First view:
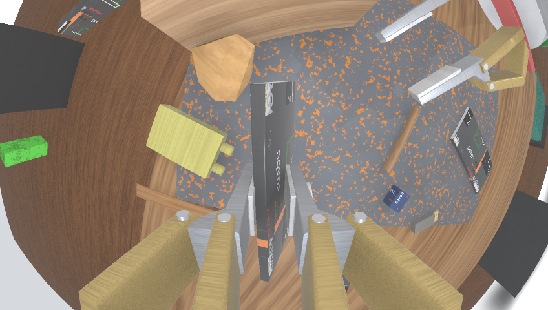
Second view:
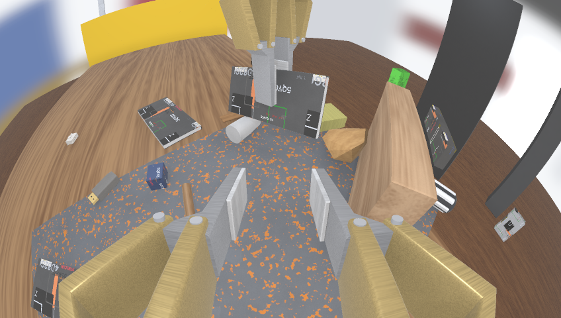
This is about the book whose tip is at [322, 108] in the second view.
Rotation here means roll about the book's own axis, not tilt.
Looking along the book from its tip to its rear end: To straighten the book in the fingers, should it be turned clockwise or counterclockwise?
counterclockwise
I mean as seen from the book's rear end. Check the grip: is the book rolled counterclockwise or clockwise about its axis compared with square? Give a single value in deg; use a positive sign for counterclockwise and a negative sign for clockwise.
18
